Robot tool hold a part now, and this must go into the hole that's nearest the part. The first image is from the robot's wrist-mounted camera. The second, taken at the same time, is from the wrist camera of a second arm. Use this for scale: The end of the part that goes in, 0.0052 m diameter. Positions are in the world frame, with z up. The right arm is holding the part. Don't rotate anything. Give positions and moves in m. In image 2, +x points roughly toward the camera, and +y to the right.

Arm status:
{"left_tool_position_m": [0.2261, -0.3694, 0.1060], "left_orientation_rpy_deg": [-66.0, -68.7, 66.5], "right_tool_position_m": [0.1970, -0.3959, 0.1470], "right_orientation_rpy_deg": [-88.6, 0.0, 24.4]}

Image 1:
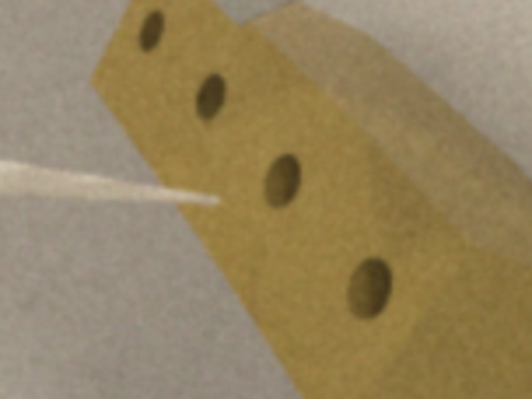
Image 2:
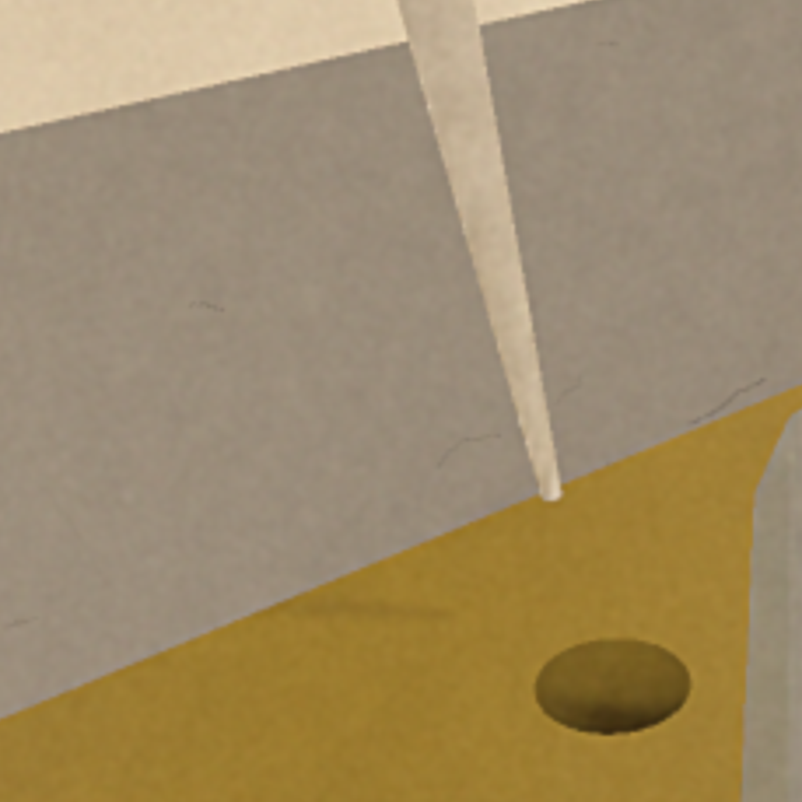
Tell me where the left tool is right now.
[0.2261, -0.3694, 0.1060]

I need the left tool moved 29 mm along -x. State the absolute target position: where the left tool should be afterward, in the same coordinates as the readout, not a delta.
[0.1971, -0.3694, 0.1060]

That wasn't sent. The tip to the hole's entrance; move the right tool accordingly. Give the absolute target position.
[0.2027, -0.3929, 0.1390]

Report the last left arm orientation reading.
[-66.0, -68.7, 66.5]
